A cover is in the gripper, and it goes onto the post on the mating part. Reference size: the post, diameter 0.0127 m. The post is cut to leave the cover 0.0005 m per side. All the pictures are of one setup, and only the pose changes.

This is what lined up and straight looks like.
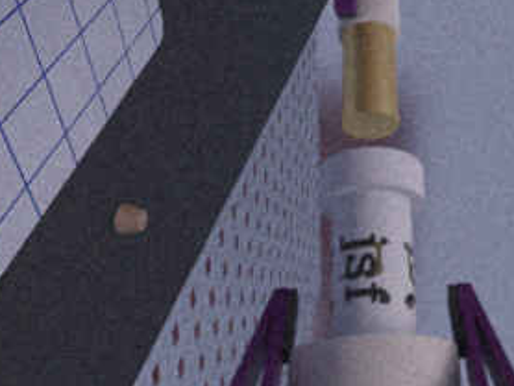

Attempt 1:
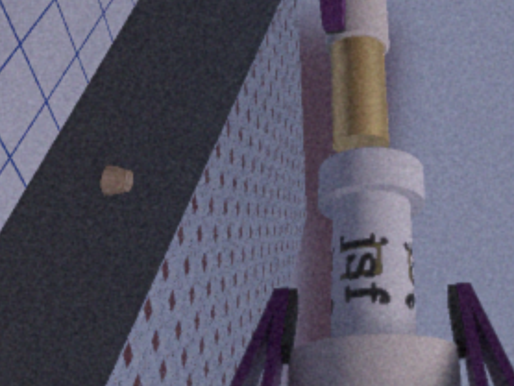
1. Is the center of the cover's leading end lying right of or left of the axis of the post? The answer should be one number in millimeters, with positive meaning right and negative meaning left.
1.9
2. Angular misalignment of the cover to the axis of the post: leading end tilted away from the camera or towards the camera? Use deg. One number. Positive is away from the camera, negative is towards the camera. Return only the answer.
5.9
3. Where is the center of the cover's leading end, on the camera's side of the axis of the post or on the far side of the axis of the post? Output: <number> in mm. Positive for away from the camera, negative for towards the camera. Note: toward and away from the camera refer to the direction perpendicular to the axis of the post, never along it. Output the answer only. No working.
-2.6
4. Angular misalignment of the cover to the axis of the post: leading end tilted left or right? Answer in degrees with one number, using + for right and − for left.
1.5
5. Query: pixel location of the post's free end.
[361, 145]
